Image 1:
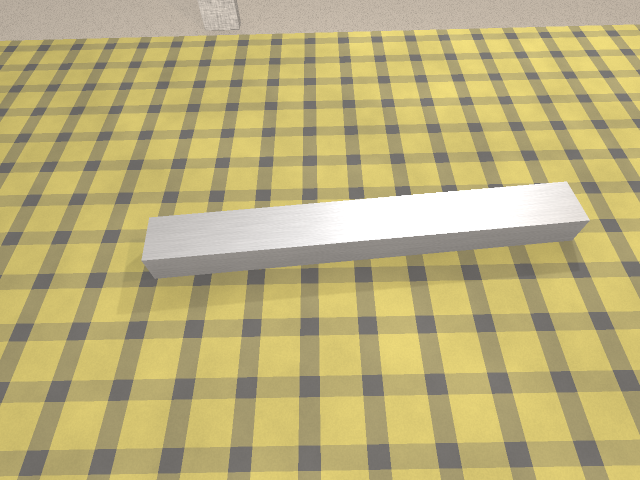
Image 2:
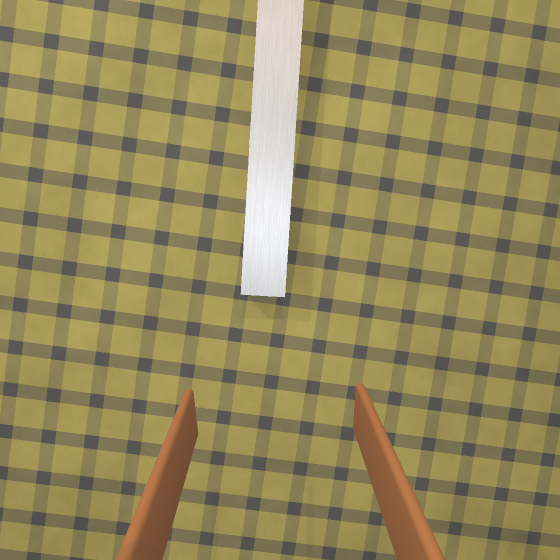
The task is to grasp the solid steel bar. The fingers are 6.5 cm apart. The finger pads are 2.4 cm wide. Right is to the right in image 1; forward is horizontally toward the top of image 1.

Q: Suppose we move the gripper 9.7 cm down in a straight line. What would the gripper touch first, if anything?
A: Nothing
